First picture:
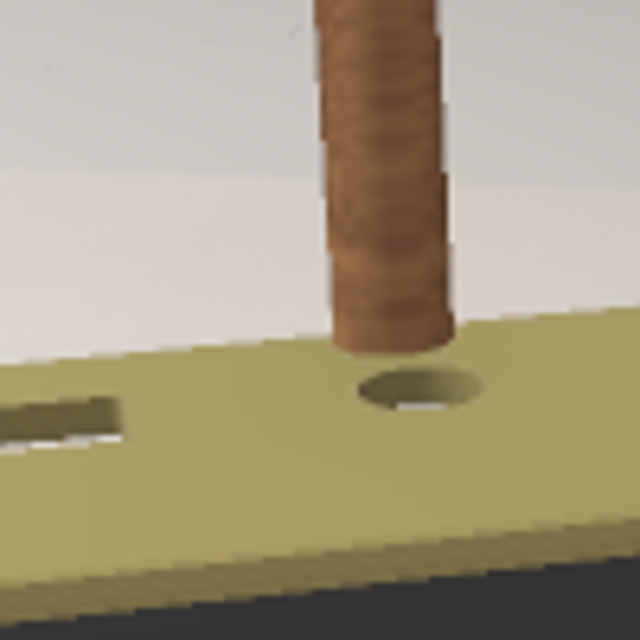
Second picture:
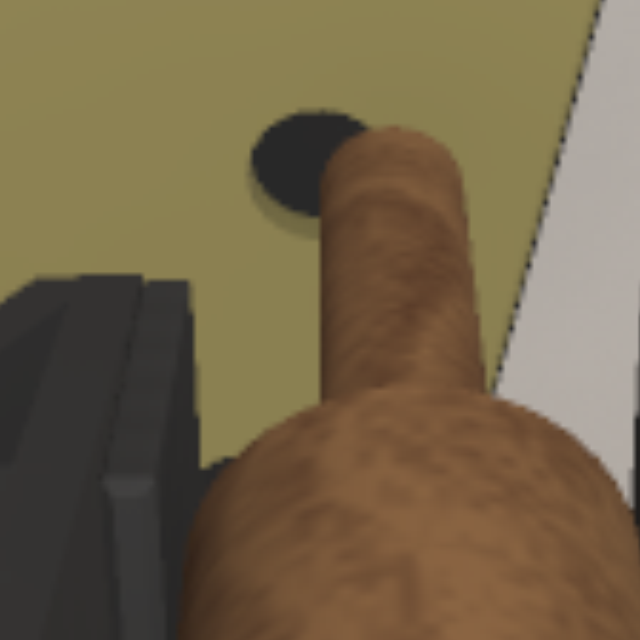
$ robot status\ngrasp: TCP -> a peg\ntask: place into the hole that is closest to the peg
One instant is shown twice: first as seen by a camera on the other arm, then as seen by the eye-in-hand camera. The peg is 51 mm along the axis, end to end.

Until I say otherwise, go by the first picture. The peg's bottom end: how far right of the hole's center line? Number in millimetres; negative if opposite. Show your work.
Tip at (393, 338), hole at (421, 388)
Gap along the axis ≈ 2.1 mm
Pushed straight in, it lands at (394, 370)
Its miss has a component of 26.1 px left
Scale that way ≈ 16.06 px/mm
Offset = 26.1 / 16.06 = 1.6 mm
So: -1.6
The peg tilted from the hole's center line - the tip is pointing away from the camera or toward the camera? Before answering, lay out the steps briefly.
If it were straight, the peg would be seen about 71° from end-on
It's seen about 73° from end-on
Its tail end leans 73 - 71 = 2° away from the camera, so its tip points toward the camera
So: Toward
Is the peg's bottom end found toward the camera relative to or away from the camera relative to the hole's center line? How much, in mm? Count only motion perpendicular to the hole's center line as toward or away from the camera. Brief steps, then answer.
The first picture: tip at (393, 338), hole at (421, 388)
The second picture: tip at (392, 191), hole at (320, 176)
Let g be the gap along the axis, d the offset away from the first picture's camera, and s the offset to the right in the first picture
s ≈ -1.6 mm
In the first picture it looks 3.2 mm out along the axis: 0.94 g + 0.34 d = 3.2
In the second picture it looks 3.8 mm across the axis (right is positive): 0.96 d - 0.29 s = 3.8
Solving: g = 2.1 mm, d = 3.5 mm
So: Away, 3.5 mm
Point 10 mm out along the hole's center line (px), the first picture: (416, 233)
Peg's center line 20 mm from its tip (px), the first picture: (377, 25)
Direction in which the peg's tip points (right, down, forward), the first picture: [0.04, 0.96, 0.26]
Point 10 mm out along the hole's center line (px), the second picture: (312, 267)
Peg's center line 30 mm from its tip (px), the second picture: (410, 528)
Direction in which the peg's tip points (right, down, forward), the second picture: [-0.03, -0.47, 0.88]
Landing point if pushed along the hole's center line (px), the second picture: (392, 173)
